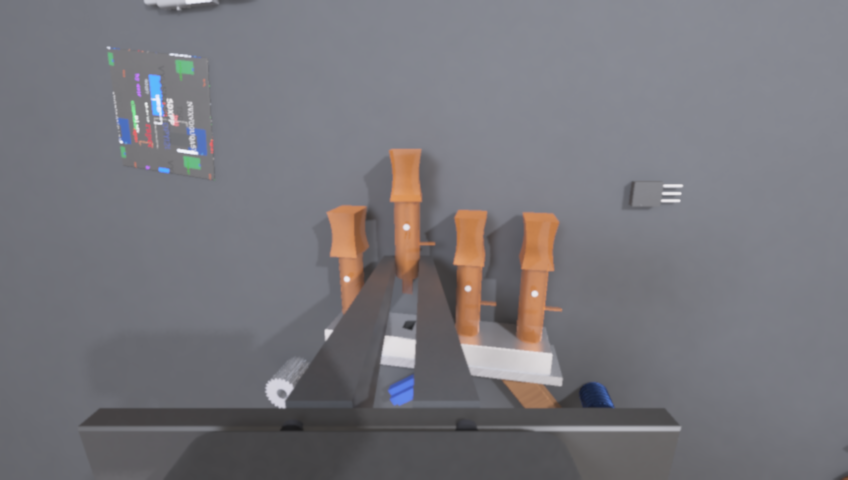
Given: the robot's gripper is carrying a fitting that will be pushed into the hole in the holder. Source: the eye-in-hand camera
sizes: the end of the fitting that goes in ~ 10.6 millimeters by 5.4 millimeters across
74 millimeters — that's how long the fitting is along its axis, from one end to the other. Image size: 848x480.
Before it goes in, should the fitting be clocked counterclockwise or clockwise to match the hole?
clockwise
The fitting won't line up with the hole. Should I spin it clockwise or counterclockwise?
Spin it 11.0° clockwise.
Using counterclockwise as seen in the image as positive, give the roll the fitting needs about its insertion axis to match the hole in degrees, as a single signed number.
-11.0
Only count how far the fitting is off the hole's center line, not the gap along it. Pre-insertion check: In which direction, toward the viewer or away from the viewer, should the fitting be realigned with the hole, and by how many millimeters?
Away from the viewer, 1.8 mm
